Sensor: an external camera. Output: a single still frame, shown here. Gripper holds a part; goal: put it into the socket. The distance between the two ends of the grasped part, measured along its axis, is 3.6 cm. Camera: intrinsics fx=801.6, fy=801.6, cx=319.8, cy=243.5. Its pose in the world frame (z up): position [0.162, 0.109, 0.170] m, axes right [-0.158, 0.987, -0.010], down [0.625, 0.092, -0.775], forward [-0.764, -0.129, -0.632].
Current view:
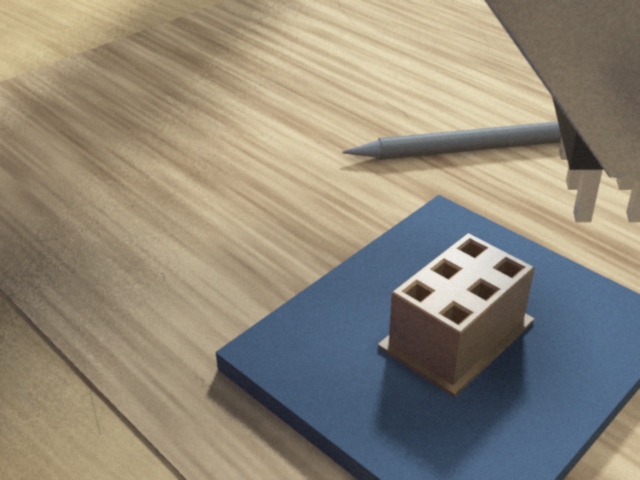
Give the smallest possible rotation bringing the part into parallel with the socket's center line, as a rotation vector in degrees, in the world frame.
[-3, -4, 0]

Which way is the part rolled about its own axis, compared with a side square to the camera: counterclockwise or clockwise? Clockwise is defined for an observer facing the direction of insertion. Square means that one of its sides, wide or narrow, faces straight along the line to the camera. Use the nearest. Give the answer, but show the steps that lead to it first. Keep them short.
Across its leading end, its midline runs from (566, 185) to (632, 185)
Square to the camera, that would run from (566, 179) to (633, 190)
So it's rolled about 17° counterclockwise
Answer: counterclockwise

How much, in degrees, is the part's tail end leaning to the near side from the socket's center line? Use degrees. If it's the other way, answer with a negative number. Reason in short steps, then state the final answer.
Leading end at (599, 185)
10 mm back along its center line: (606, 151)
If it were straight, that would be at (608, 150)
The difference has a component of 1.6 px to the near side
At about 2.21 px/mm, that's 1.6 / 2.21 = 0.7 mm
Its tail end leans asin(0.7 / 10) = 4° that way, so its leading end points to the far side
Answer: 4

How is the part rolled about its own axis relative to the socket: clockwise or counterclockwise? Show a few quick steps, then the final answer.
Across its leading end, its midline runs from (566, 185) to (632, 185)
Matched to the socket, that would run from (571, 172) to (629, 197)
So it's rolled about 39° counterclockwise
Answer: counterclockwise

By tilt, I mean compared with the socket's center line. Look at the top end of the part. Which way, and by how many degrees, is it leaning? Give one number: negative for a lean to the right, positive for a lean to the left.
+2°

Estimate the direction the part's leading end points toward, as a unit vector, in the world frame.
[-0.07, 0.04, -1.00]

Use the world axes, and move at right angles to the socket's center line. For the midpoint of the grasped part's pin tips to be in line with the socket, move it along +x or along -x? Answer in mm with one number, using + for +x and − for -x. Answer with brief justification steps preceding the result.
Move right ≈ -28.1 mm, along [0.15, 0.99, 0.00]
Move to the far side ≈ -10.3 mm, along [-0.99, 0.15, 0.00]
x: -28.1 × 0.15 + -10.3 × -0.99 = 6.0 mm
Answer: 6.0

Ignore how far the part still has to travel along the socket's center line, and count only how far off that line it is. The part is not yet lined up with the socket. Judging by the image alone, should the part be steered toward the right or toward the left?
Toward the left

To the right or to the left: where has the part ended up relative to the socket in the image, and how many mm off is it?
To the right, 28.1 mm

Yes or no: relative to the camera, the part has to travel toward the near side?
Yes

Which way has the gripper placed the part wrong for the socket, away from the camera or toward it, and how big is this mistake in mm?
Away from the camera, 10.3 mm.

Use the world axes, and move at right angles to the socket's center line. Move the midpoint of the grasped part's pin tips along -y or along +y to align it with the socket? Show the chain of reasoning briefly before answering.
Move right ≈ -28.1 mm, along [0.15, 0.99, 0.00]
Move to the far side ≈ -10.3 mm, along [-0.99, 0.15, 0.00]
y: -28.1 × 0.99 + -10.3 × 0.15 = -29.4 mm
Answer: -y

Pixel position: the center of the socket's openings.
(464, 278)

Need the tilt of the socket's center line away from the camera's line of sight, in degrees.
49

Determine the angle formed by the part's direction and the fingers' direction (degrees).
26

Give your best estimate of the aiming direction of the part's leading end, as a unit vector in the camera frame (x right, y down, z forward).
[0.06, 0.74, 0.67]

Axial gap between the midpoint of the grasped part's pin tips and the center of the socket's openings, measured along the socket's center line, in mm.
29.2 mm

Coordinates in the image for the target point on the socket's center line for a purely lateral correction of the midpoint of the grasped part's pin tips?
(477, 188)

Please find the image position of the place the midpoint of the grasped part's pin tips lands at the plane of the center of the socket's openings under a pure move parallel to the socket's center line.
(576, 275)
